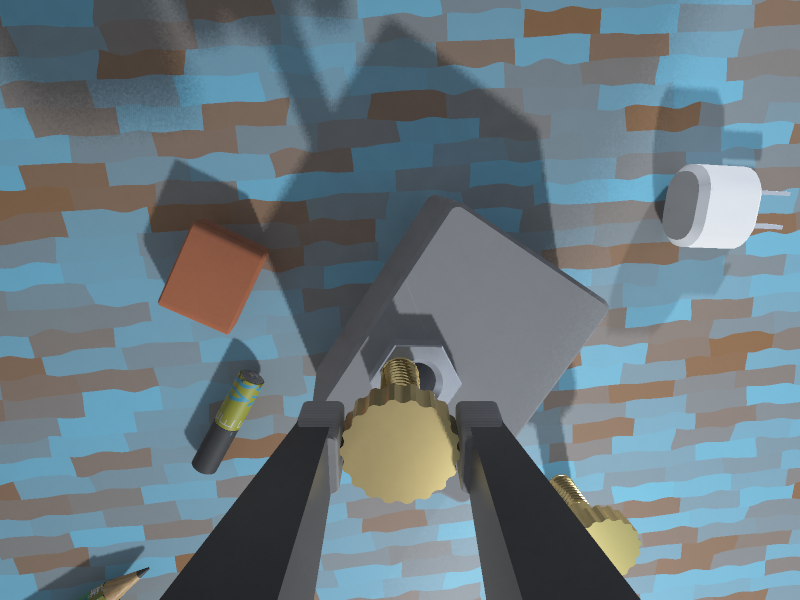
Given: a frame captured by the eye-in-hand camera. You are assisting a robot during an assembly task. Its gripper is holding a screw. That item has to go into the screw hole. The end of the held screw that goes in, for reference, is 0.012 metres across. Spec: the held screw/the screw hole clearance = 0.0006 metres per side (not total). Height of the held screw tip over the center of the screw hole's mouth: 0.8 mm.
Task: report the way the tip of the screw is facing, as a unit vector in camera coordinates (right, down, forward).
[0.00, -0.31, 0.95]
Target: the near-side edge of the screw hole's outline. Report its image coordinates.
(410, 365)
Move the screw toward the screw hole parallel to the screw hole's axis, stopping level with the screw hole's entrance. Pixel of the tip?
(399, 372)
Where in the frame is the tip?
(400, 373)
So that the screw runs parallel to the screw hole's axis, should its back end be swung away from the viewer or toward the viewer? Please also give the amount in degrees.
Toward, 2°
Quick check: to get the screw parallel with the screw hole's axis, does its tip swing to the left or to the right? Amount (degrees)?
Left, 7°
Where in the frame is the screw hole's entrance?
(416, 384)
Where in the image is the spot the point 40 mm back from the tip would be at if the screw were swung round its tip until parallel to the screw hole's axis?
(417, 436)
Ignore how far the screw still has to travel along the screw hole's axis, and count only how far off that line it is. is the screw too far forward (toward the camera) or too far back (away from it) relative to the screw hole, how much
too far forward, 5.5 mm
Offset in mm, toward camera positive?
5.5 mm
